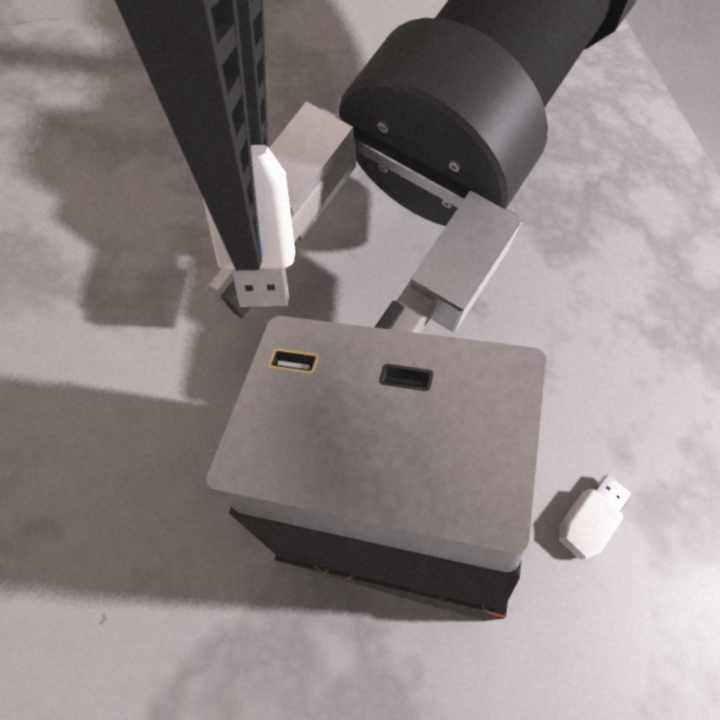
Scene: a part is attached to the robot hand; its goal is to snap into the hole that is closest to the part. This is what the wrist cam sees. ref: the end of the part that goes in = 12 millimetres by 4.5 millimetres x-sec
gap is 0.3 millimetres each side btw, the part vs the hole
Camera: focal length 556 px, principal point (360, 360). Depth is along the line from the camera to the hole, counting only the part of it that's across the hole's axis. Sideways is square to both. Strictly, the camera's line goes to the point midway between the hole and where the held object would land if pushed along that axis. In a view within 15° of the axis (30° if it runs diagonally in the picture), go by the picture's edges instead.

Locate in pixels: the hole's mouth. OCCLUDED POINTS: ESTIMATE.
(293, 360)

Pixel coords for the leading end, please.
(264, 301)

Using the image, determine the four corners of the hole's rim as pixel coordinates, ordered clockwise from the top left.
(276, 350), (316, 356), (311, 371), (270, 365)

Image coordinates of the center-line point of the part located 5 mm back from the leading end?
(261, 285)

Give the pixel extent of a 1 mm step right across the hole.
3.5

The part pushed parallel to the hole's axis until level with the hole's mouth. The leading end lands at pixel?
(291, 359)

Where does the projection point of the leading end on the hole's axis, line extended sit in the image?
(267, 303)

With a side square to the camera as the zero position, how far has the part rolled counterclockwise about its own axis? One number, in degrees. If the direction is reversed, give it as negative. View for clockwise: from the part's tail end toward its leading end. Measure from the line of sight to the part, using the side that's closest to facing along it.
-12.6

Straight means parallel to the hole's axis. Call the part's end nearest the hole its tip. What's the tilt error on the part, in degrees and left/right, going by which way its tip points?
12.2° left

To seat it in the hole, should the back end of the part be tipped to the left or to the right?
left

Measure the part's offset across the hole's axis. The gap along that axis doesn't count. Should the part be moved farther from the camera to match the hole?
No

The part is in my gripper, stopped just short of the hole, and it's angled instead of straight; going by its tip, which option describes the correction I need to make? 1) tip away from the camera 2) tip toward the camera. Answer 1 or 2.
1

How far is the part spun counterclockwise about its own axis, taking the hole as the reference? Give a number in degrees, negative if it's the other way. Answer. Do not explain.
+15.9

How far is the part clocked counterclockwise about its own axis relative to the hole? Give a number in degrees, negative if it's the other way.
+15.9

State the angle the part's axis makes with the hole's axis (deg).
17.8°
